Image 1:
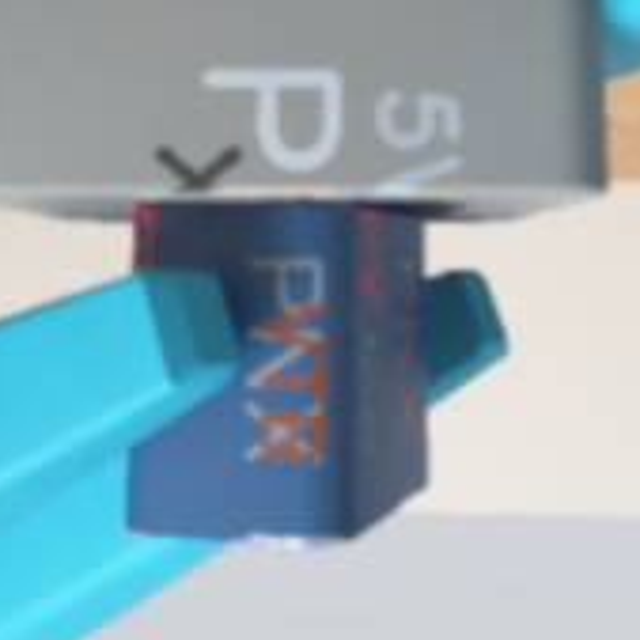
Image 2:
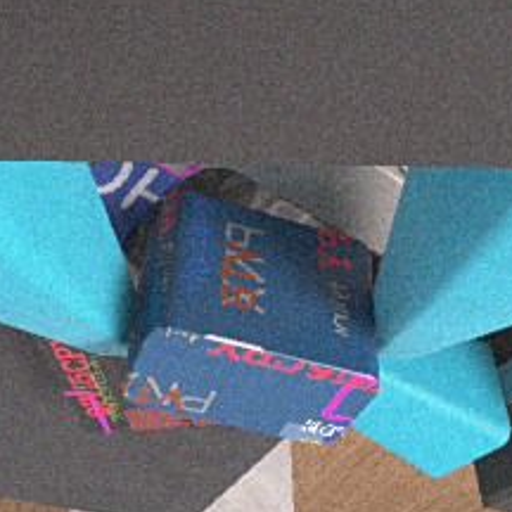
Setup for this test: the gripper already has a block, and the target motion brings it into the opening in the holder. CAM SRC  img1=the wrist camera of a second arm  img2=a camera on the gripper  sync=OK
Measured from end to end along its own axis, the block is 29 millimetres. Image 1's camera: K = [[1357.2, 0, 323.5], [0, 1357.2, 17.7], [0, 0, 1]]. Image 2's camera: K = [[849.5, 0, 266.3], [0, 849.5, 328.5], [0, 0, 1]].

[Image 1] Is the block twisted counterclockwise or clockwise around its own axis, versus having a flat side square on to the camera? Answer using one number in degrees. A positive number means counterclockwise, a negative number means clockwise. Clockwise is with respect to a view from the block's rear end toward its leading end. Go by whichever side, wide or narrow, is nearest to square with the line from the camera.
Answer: 18

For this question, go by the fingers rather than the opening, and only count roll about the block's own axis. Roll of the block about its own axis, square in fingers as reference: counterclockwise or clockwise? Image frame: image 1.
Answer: Clockwise

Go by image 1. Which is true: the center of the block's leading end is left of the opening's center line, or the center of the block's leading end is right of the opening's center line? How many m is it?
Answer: Left, 0.0014 m

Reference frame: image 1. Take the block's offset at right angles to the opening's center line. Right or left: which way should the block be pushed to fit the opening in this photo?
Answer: It should be pushed to the right.

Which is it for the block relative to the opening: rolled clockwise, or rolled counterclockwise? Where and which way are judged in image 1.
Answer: Counterclockwise

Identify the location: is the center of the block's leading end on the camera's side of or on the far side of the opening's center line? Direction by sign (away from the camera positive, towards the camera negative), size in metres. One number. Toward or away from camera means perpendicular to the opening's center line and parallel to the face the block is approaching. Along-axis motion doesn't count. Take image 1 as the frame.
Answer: 0.0027
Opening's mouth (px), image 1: (305, 210)
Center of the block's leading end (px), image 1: (292, 213)
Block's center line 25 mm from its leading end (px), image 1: (290, 461)
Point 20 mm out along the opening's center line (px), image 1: (304, 411)
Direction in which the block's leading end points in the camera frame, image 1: [0.00, -0.98, 0.18]
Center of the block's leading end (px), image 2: (255, 256)
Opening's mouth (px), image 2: (262, 266)
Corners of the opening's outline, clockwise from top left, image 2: (205, 163), (401, 276), (306, 346), (120, 255)
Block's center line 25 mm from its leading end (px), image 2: (250, 369)
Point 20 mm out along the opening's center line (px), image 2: (259, 354)
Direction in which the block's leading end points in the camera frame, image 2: [0.02, -0.79, 0.62]
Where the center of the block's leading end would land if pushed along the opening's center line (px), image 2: (255, 255)
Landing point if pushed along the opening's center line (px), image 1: (292, 211)
